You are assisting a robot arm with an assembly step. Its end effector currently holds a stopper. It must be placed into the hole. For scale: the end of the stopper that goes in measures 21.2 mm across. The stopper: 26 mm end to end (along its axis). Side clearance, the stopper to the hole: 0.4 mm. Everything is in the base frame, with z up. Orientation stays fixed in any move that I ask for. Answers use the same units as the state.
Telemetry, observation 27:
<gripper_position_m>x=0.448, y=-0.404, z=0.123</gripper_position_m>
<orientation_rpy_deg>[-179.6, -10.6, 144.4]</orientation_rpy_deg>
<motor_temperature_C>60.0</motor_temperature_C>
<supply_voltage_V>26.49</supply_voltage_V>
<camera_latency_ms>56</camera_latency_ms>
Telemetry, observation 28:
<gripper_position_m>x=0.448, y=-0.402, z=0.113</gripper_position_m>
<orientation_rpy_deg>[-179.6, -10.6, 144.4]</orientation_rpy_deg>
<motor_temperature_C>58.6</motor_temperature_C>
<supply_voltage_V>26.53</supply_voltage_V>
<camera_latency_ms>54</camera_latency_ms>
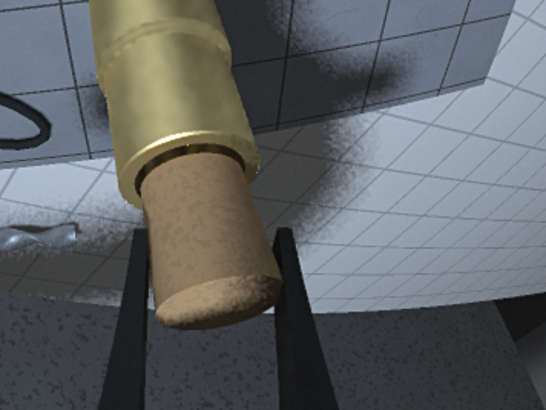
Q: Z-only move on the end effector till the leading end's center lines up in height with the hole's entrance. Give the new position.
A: x=0.448, y=-0.402, z=0.111
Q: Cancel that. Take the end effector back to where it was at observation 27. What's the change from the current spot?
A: x=0.000, y=-0.002, z=0.010
